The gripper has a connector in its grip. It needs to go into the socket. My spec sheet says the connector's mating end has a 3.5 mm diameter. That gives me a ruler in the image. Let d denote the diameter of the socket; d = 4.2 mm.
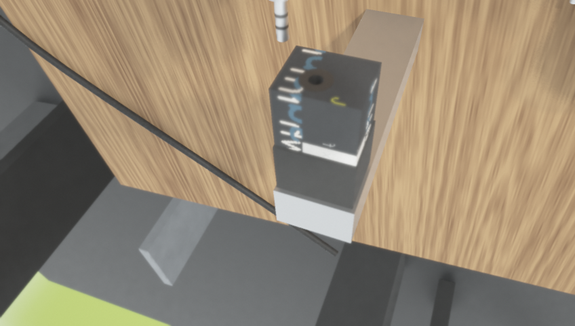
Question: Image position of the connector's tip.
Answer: (282,39)
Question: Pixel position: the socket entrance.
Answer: (316,80)
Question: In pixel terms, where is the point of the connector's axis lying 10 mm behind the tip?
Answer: (280,6)
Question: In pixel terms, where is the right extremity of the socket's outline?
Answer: (323,79)
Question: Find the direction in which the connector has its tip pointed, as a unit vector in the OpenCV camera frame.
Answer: [0.04, 0.64, 0.76]
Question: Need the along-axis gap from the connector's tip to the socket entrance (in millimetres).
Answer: 5.3
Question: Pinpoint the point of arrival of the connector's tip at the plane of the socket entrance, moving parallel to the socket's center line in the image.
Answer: (283,55)
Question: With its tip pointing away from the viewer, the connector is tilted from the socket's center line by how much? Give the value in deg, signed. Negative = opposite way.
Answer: 0.0
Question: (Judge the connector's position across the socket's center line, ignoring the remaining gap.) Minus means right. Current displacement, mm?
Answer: 8.6 mm
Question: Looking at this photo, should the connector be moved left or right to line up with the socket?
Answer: It should be moved right.
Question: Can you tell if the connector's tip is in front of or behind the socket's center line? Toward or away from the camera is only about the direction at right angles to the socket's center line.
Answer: Behind
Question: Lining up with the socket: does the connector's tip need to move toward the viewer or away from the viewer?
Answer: Toward
